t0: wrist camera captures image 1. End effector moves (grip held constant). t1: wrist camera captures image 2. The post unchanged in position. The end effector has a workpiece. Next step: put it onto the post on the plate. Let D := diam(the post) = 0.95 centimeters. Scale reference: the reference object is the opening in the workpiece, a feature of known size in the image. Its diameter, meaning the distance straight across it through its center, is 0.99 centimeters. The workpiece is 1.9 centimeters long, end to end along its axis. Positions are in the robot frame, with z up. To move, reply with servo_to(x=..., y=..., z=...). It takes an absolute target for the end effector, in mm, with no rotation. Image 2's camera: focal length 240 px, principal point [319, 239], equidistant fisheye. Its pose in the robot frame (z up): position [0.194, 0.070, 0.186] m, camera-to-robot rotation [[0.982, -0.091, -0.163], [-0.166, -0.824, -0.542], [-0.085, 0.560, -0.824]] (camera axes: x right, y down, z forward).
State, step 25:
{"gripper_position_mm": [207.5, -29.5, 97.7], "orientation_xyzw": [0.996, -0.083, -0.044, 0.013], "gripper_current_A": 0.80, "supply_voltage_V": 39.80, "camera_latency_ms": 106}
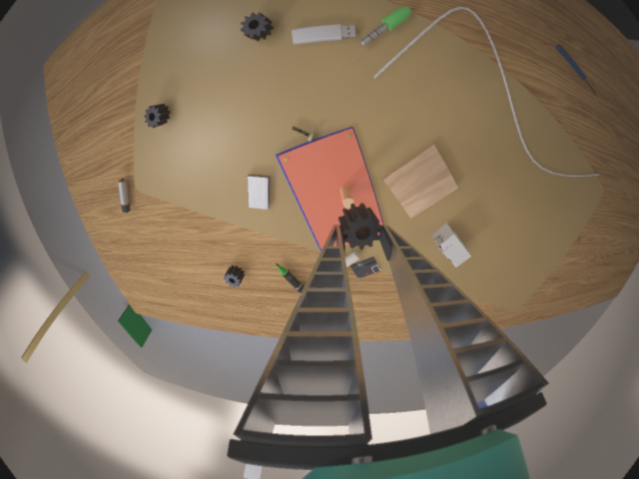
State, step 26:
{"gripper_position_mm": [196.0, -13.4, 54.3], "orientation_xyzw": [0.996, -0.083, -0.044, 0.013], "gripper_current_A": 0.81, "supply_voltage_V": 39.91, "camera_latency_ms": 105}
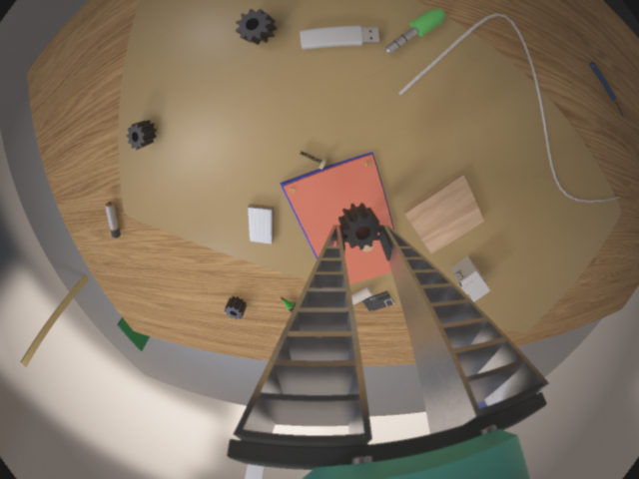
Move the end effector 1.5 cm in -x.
servo_to(x=181.0, y=-13.4, z=54.3)

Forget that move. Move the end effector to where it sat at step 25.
servo_to(x=207.5, y=-29.5, z=97.7)
